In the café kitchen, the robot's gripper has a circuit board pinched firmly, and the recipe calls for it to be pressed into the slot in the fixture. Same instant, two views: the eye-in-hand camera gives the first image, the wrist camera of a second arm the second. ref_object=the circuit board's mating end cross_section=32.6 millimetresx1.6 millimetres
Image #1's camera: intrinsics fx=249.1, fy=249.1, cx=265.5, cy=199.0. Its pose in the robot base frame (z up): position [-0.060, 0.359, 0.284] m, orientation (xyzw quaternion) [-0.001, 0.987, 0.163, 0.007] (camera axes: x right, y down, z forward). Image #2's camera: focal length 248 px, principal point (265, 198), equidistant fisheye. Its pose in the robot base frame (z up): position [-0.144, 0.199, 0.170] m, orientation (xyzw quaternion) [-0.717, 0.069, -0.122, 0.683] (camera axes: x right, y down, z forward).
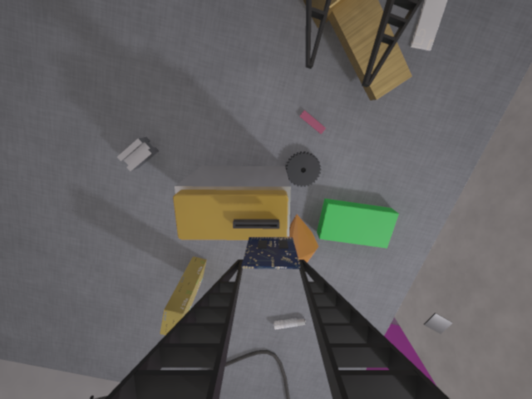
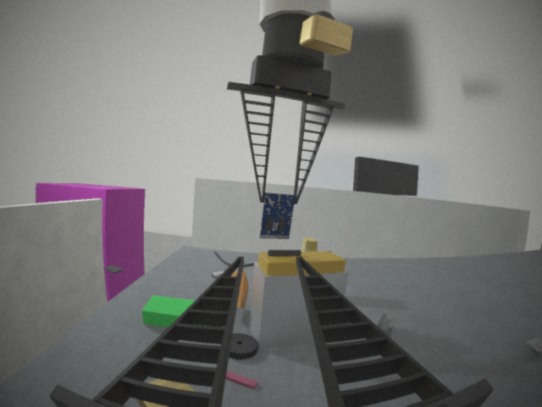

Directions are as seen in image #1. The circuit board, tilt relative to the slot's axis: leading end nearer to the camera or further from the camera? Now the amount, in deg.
8.0° further
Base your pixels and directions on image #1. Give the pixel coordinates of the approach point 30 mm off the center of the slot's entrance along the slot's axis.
(253, 244)
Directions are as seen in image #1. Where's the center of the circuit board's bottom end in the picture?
(270, 237)
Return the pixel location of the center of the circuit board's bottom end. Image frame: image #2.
(274, 238)
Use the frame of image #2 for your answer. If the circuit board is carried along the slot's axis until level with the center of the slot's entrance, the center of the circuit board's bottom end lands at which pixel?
(273, 249)
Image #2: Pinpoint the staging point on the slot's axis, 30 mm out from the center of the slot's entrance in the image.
(287, 222)
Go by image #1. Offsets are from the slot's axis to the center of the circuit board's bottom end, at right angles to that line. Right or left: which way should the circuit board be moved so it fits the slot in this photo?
left
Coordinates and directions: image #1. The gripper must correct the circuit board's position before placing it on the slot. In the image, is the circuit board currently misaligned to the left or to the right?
To the right
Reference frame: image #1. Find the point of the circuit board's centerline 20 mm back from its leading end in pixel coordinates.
(270, 248)
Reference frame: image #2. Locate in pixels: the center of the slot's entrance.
(285, 250)
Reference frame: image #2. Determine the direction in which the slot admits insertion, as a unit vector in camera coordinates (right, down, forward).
[-0.08, 1.00, 0.04]
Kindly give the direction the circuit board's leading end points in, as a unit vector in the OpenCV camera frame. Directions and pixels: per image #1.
[0.02, -0.19, 0.98]
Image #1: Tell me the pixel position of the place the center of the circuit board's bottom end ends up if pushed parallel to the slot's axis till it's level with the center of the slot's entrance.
(270, 231)
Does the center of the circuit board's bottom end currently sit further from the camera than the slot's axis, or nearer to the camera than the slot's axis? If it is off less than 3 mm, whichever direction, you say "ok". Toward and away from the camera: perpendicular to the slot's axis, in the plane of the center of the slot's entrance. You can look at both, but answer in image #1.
Further
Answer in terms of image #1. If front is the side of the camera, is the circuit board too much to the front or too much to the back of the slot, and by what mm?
Too much to the back, 4.1 mm.
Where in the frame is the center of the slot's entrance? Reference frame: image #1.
(256, 225)
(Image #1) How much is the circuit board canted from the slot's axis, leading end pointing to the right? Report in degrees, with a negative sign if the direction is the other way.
0.6
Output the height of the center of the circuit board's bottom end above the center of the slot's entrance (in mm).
11.6
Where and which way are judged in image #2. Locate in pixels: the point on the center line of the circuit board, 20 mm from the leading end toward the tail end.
(276, 220)
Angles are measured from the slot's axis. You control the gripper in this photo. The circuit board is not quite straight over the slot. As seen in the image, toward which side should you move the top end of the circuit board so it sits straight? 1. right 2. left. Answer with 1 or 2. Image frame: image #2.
2
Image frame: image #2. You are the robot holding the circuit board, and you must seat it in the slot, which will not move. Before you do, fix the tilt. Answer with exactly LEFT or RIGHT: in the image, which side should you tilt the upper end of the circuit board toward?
LEFT
